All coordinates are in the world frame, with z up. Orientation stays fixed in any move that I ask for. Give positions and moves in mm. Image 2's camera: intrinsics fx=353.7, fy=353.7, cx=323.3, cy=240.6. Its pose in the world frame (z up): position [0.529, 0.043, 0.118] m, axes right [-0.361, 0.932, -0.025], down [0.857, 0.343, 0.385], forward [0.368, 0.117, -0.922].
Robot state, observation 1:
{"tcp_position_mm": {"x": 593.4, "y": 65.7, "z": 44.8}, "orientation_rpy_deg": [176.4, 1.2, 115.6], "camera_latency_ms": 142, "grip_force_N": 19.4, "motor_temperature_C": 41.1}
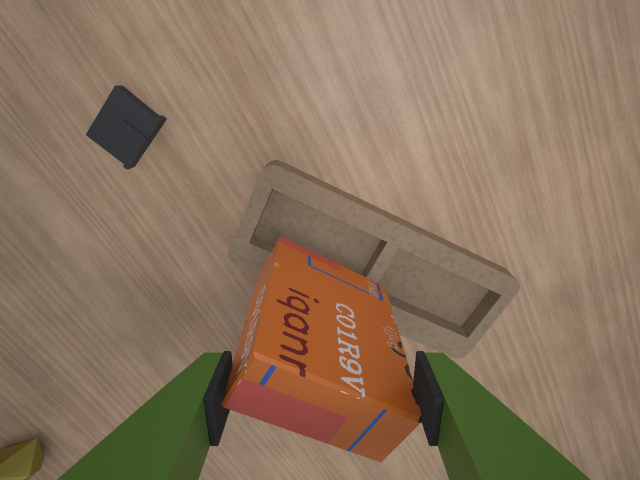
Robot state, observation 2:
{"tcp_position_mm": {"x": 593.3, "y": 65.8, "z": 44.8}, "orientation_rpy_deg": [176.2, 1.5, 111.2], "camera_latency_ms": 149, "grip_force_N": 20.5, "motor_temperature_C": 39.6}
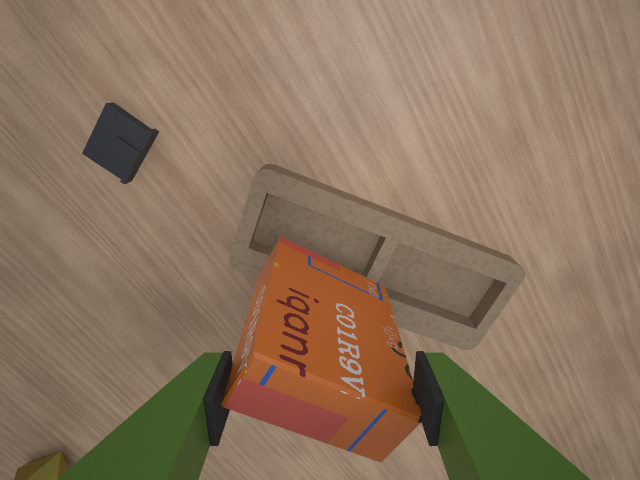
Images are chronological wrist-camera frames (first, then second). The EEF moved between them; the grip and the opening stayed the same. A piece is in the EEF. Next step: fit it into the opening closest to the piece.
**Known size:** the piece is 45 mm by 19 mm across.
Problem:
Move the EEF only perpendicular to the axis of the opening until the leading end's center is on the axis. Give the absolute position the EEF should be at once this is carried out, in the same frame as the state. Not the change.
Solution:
{"x": 586.2, "y": 59.9, "z": 44.8}
